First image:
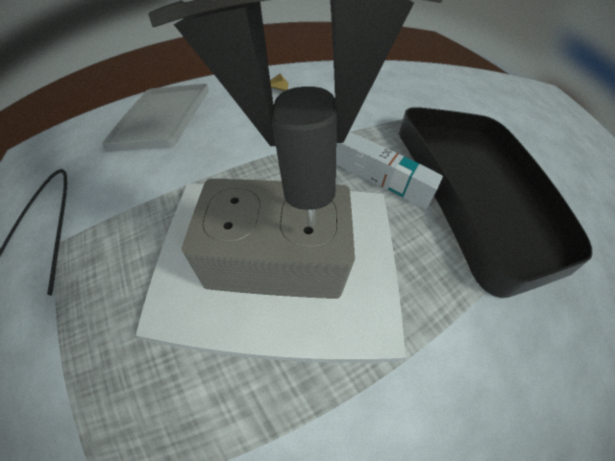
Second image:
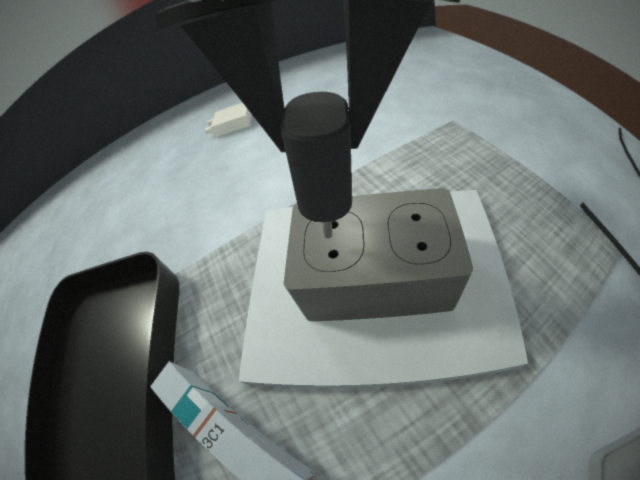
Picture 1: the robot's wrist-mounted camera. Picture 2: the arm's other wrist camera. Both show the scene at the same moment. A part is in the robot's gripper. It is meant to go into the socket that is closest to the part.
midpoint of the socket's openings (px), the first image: (309, 216)
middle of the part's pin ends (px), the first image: (311, 209)
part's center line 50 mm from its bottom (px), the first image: (305, 129)
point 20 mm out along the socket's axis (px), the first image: (311, 192)
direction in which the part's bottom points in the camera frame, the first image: [0.06, 0.60, 0.80]
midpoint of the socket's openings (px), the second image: (333, 239)
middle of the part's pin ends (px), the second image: (328, 220)
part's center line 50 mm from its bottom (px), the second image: (318, 138)
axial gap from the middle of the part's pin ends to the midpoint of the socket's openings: 10.8 mm
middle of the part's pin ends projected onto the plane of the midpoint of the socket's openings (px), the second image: (331, 233)
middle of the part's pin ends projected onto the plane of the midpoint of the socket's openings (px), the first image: (310, 222)
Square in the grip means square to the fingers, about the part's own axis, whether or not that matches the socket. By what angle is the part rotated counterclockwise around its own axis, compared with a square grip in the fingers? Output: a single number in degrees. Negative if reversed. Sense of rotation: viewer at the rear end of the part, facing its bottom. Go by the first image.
0
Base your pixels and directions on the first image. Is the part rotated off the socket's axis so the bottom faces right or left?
right
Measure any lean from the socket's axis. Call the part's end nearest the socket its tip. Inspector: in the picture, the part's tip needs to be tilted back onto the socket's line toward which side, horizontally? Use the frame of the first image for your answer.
Left
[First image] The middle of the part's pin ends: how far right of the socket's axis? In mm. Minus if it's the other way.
+1.1
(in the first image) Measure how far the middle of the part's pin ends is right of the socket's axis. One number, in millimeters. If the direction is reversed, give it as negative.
+1.1
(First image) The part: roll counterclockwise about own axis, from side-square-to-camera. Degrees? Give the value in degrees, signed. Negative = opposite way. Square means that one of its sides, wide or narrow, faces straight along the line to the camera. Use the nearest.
-3
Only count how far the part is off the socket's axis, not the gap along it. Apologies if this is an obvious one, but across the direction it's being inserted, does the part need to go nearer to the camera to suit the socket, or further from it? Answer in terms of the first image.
further
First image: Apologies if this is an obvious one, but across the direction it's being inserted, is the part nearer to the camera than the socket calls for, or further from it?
nearer
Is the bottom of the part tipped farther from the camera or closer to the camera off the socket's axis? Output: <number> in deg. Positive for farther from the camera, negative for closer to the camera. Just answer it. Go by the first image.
0
